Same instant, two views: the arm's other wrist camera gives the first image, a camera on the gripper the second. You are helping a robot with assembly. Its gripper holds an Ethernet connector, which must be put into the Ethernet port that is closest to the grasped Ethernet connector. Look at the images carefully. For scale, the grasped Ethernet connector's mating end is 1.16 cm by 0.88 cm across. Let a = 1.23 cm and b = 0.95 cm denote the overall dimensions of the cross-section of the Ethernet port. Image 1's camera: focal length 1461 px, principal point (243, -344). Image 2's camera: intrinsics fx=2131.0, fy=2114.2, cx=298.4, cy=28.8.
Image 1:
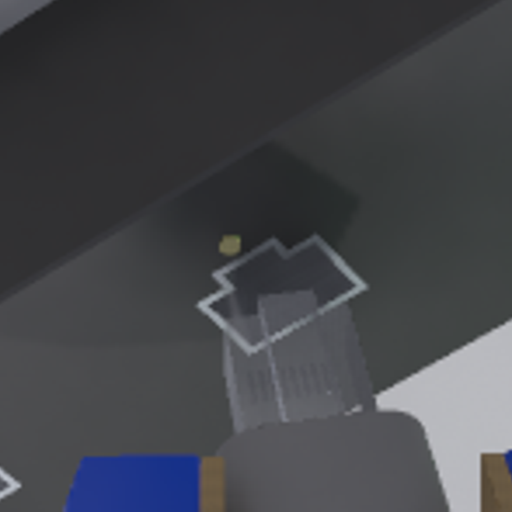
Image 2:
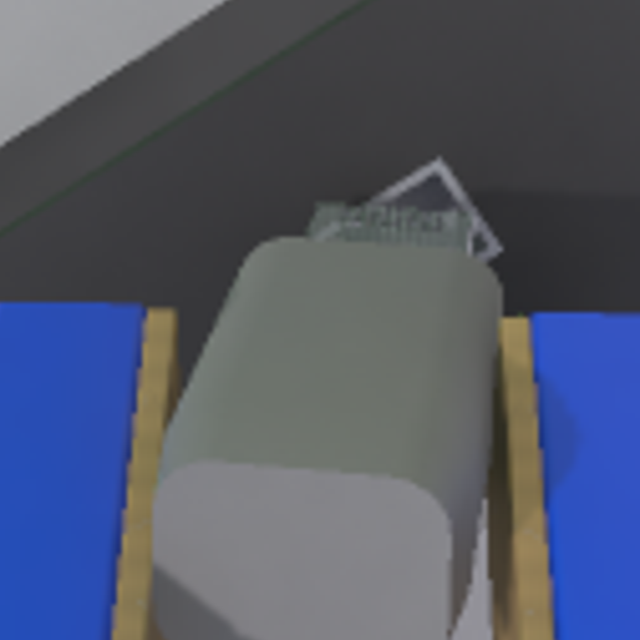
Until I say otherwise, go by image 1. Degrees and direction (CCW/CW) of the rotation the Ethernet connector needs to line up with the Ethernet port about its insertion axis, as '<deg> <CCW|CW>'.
35 CCW
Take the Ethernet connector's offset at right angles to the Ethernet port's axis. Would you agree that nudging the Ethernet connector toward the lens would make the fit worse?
No
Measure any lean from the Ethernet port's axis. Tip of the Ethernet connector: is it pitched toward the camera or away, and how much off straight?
Away, 3°
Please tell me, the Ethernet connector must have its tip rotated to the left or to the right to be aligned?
To the right.
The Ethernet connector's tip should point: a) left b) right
b
